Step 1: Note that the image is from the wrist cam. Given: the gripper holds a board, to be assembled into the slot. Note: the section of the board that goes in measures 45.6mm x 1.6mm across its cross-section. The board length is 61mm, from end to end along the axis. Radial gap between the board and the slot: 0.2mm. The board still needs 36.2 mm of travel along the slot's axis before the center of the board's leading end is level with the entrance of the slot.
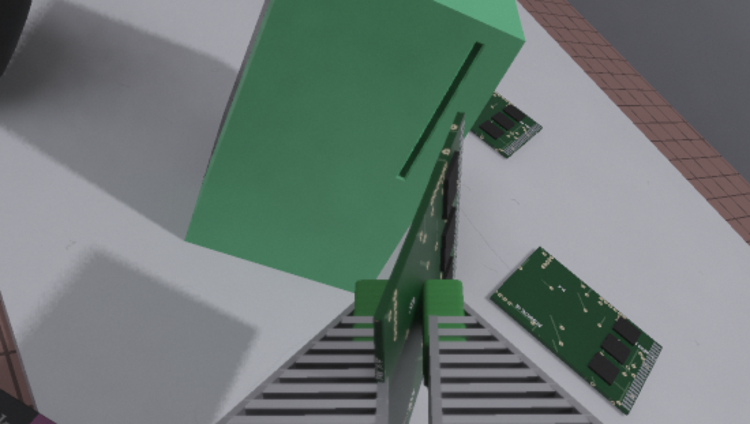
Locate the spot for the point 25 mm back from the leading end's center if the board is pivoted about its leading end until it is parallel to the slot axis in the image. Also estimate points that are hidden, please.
(463, 278)
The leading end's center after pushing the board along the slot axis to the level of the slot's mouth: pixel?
(448, 110)
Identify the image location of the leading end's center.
(456, 199)
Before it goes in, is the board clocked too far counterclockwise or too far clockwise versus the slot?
counterclockwise
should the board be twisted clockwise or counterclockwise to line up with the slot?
clockwise
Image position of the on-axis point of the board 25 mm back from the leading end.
(431, 271)
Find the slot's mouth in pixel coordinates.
(437, 115)
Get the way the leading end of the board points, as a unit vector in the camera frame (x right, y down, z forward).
[0.24, -0.61, 0.75]
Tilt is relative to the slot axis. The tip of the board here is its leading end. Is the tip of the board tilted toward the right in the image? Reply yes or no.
yes
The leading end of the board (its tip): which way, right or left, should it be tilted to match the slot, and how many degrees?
Left, 15°
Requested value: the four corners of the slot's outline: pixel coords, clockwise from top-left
(475, 43), (482, 46), (404, 179), (398, 176)
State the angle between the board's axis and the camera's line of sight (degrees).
38
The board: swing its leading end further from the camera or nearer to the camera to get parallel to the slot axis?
nearer
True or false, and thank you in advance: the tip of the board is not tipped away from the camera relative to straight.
False
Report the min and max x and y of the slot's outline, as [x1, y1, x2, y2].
[398, 43, 482, 179]
